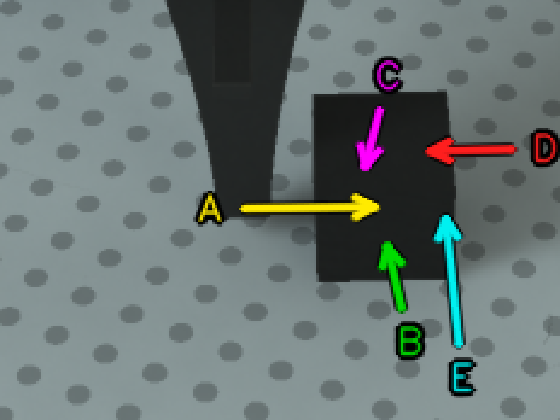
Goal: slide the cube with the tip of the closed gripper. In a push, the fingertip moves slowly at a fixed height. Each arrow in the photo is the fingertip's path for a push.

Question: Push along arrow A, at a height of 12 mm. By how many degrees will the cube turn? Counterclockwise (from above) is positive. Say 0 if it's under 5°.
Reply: 0
